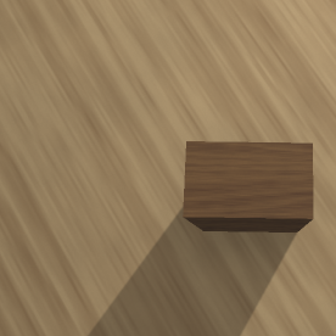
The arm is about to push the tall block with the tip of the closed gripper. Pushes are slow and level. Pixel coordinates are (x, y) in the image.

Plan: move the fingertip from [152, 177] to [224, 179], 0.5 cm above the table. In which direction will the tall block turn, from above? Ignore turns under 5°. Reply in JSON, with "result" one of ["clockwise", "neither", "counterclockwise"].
{"result": "clockwise"}
